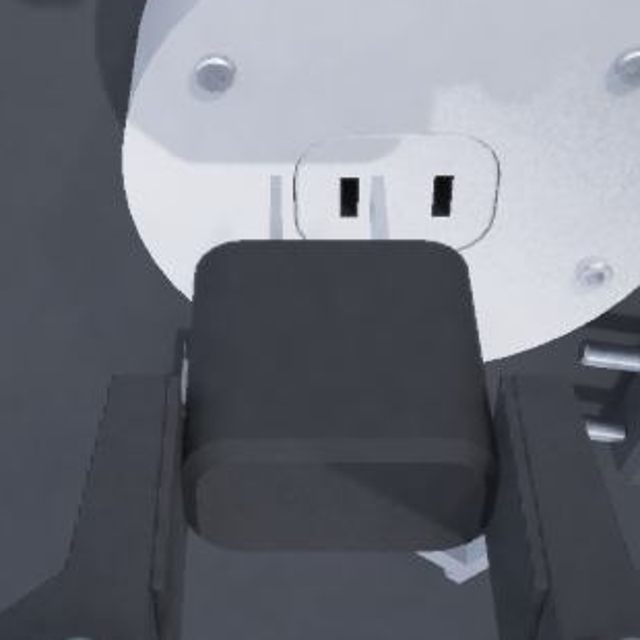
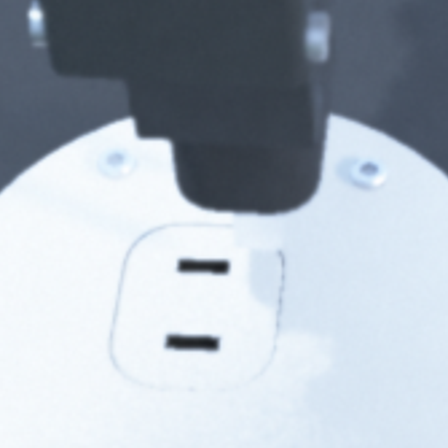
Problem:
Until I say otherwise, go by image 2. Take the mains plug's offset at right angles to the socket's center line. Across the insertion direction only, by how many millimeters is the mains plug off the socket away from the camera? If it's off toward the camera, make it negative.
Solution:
+7.9 mm
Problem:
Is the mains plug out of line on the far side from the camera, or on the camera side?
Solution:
On the far side from the camera, 7.9 mm.
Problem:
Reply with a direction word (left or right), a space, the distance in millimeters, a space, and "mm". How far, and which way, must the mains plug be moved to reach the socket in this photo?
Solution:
left 10.5 mm
